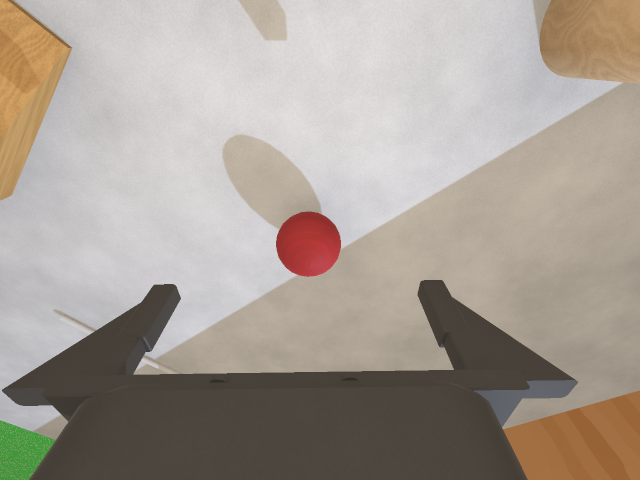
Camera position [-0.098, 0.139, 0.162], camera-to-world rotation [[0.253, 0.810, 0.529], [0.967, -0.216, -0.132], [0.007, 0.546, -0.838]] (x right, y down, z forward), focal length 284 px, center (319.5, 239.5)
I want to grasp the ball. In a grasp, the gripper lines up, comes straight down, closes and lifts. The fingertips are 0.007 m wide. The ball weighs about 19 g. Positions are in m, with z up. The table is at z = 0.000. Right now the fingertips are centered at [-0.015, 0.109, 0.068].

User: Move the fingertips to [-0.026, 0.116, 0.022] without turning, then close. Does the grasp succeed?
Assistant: No

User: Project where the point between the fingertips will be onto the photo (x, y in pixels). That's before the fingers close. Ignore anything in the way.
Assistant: [310, 215]

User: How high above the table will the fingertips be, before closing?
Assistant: 0.022 m

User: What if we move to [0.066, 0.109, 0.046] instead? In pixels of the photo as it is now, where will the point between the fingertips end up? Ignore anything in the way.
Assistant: [336, 354]

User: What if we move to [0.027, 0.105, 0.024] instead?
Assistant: [316, 289]

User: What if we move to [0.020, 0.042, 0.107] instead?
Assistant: [167, 442]

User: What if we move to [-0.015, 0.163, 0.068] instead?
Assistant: [422, 264]
